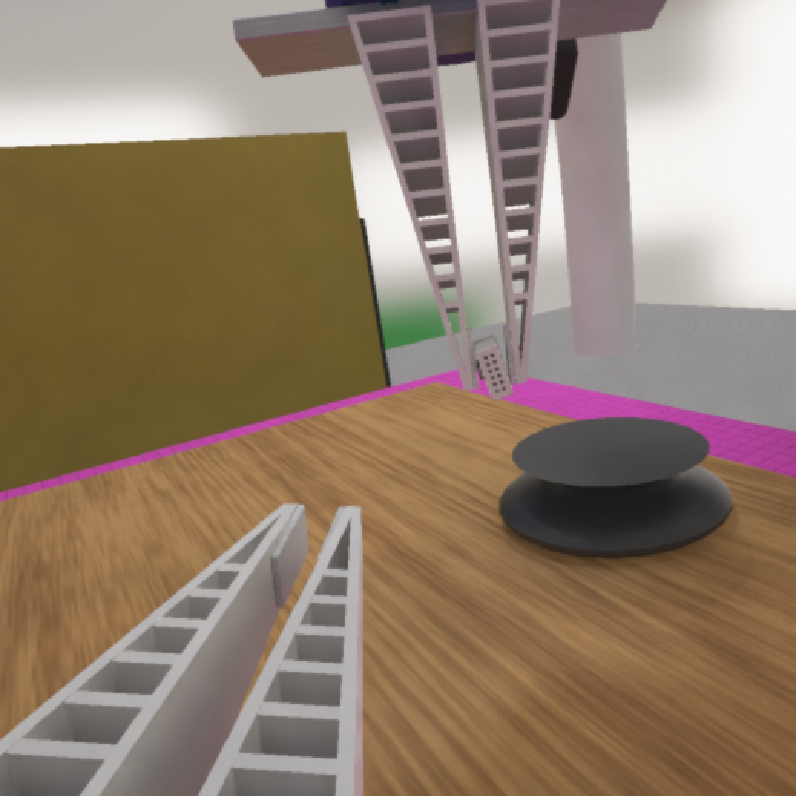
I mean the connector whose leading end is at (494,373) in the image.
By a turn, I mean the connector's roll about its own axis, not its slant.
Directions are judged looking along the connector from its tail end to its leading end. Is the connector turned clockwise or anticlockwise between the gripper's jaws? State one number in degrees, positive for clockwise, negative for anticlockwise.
+12.8
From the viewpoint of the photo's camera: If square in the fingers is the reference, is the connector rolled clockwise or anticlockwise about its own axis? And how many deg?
12.8° anticlockwise
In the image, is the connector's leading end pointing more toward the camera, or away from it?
Toward
